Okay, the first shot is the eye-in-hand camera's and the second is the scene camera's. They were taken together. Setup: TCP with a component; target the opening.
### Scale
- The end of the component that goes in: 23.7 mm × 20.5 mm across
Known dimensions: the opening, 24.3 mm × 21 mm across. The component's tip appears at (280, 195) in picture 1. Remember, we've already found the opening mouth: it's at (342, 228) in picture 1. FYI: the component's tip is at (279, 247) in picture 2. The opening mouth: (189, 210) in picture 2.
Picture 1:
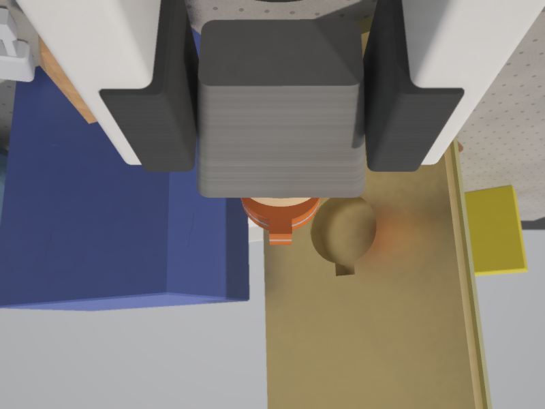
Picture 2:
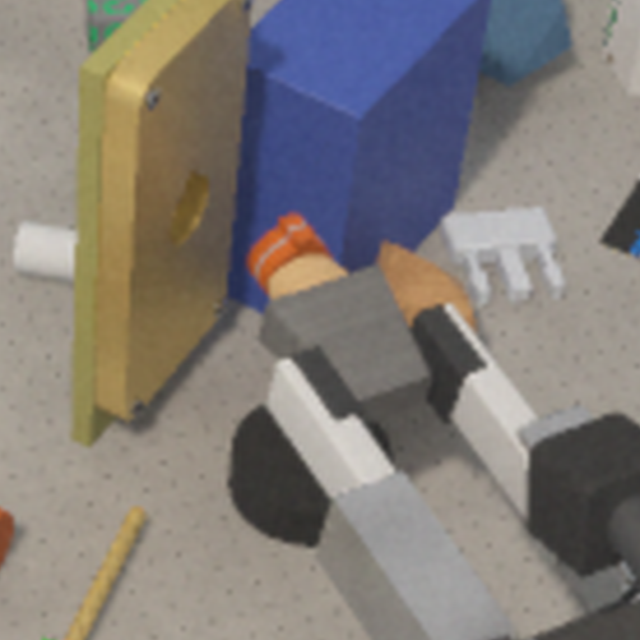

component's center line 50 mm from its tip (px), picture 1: (280, 84)
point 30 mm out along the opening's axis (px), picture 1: (292, 208)
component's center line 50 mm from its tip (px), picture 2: (374, 378)
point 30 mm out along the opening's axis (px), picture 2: (286, 253)
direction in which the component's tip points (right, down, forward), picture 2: [-0.52, -0.75, 0.42]
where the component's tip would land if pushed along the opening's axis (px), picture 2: (199, 212)
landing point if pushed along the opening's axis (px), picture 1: (322, 213)
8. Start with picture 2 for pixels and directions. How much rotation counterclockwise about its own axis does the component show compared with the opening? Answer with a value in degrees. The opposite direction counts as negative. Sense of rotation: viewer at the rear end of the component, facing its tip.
0
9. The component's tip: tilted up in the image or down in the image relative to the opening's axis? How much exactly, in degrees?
up, 26°
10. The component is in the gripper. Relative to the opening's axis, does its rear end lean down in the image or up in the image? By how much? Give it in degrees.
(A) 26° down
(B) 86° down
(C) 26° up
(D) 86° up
A
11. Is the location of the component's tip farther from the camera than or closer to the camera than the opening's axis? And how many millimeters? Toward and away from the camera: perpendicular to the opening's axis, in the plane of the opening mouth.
farther, 8 mm
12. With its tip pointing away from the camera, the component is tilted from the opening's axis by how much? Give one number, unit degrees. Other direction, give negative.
18
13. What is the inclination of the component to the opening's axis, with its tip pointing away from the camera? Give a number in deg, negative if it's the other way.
18
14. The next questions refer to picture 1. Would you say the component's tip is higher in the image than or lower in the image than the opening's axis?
higher
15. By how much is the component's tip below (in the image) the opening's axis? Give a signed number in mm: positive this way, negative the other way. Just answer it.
-2
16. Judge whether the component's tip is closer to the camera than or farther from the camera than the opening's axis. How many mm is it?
farther, 8 mm
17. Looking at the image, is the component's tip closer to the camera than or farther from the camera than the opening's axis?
farther
